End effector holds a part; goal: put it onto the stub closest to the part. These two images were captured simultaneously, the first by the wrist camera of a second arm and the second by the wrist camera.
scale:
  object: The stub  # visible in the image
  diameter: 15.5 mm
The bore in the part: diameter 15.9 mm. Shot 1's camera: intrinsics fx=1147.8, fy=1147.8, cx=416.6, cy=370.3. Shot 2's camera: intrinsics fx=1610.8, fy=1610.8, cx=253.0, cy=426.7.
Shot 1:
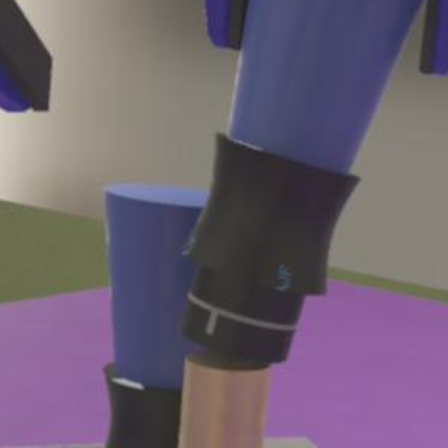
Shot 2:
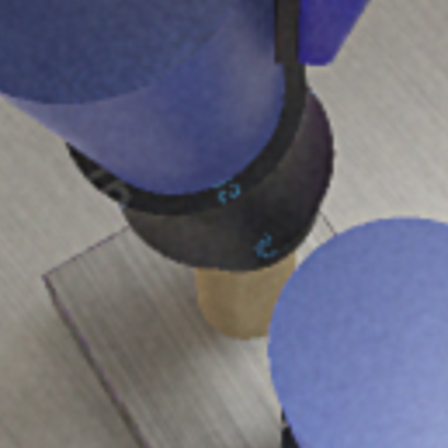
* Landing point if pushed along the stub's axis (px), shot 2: [244, 201]
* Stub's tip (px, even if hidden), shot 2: [243, 176]
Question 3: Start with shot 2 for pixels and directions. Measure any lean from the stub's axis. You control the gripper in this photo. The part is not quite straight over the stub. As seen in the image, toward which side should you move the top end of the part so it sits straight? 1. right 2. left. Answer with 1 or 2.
1
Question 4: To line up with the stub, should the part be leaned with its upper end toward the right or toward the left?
Its upper end should be leaned toward the right.
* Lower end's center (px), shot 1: [233, 345]
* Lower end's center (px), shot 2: [244, 195]
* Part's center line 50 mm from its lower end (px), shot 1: [310, 79]
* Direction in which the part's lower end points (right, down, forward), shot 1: [-0.30, 0.93, 0.18]
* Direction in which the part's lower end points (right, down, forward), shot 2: [0.18, 0.17, 0.97]
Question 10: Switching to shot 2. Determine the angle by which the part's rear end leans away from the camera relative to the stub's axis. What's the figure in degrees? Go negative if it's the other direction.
-3.3
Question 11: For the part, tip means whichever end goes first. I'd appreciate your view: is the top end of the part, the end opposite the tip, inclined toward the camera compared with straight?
Yes
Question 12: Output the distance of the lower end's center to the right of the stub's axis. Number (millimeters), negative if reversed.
0.1
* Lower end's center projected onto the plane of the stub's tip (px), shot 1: [232, 355]
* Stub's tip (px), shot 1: [228, 360]
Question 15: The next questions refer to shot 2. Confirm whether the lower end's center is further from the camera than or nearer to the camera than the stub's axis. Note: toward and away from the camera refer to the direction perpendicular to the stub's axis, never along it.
Nearer
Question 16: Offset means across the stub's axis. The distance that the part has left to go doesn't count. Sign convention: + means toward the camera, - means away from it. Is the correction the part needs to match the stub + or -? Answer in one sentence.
The correction is -.
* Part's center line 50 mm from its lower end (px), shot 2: [149, 41]
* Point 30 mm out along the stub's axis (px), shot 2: [240, 74]
